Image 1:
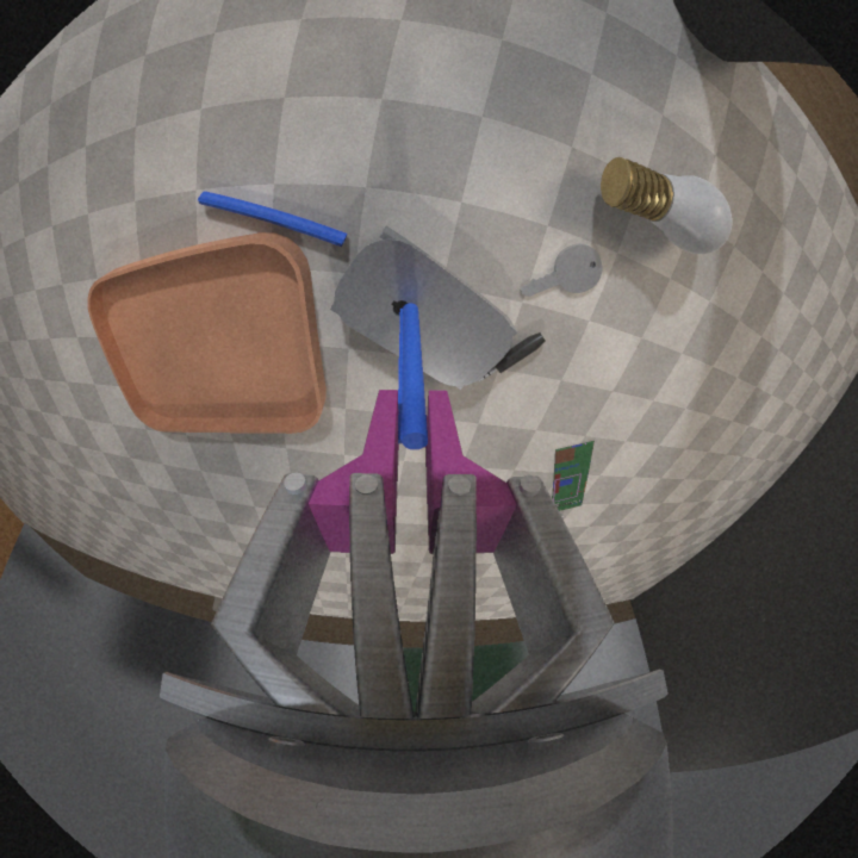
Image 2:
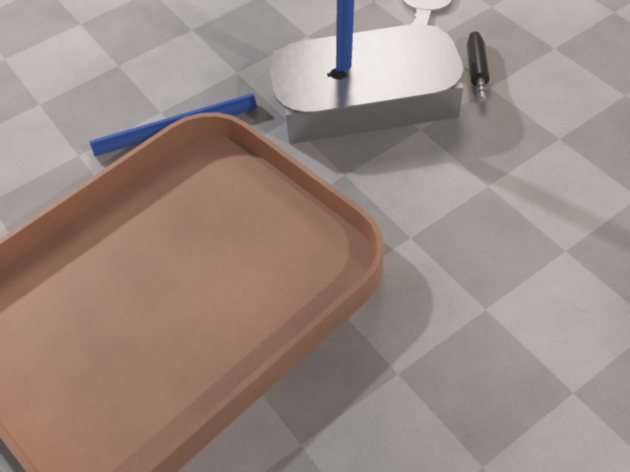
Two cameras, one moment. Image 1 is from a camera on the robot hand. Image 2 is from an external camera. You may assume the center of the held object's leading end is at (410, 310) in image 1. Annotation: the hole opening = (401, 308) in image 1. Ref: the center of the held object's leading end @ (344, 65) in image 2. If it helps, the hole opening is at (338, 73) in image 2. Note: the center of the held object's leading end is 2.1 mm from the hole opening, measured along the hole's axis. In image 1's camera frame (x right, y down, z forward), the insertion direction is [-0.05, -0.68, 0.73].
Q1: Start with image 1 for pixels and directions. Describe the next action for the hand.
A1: Swing the held object's back end 3° closer to the camera, pivoting on its leading end. Roll it 35° clockwise, as seen from its back end. Move the held object 4 mm left. Then push it straight in.
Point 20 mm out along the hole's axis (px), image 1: (400, 327)
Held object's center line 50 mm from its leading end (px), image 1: (412, 374)
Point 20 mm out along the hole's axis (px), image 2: (337, 39)
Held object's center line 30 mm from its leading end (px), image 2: (345, 13)
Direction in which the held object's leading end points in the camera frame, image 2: [0.01, 0.57, 0.82]
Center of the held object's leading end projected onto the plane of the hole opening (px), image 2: (344, 68)
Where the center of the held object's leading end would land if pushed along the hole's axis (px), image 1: (410, 308)
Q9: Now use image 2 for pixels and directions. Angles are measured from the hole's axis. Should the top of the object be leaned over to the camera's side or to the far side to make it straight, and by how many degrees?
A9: To the far side, 2 degrees.
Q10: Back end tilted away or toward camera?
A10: toward
